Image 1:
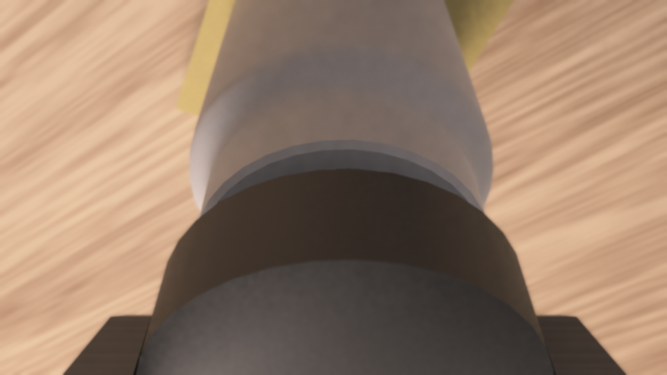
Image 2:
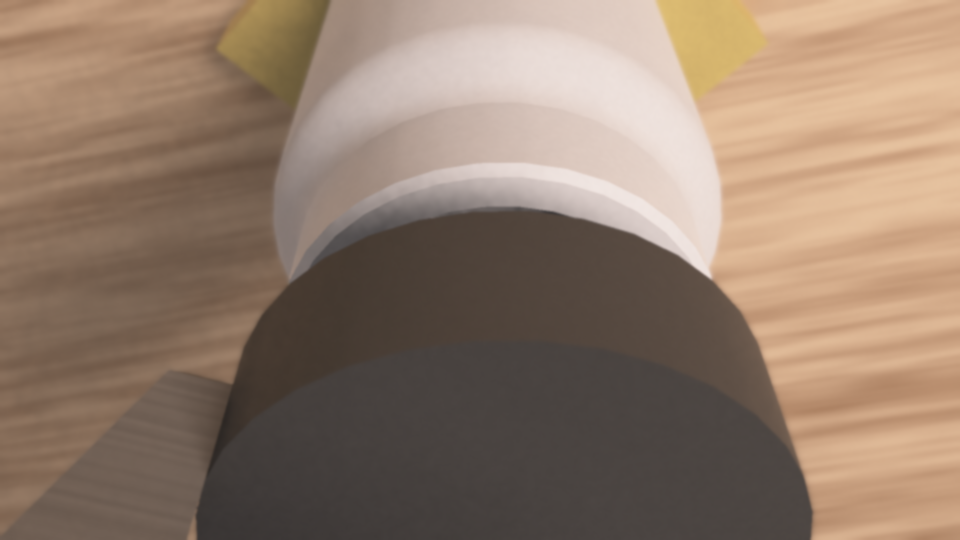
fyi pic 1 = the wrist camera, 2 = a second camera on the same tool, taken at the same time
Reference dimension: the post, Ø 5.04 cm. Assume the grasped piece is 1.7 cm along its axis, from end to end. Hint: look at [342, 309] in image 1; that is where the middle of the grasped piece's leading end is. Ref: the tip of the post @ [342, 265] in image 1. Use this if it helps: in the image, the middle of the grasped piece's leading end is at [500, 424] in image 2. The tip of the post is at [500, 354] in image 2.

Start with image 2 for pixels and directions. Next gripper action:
It's lined up and straight, so slide it straight on.
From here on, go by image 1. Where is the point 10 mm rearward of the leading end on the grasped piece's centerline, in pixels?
[343, 363]
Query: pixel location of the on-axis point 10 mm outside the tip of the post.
[342, 311]
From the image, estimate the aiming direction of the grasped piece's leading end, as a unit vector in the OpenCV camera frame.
[0.00, -0.62, 0.78]
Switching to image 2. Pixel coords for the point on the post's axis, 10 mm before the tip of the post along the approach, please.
[501, 419]
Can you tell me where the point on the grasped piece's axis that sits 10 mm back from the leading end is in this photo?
[501, 501]
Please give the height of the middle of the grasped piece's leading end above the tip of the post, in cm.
1.02 cm
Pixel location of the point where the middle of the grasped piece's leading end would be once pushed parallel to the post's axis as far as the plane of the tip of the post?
[498, 357]
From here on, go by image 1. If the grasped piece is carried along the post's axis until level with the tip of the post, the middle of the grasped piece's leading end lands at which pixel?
[342, 263]
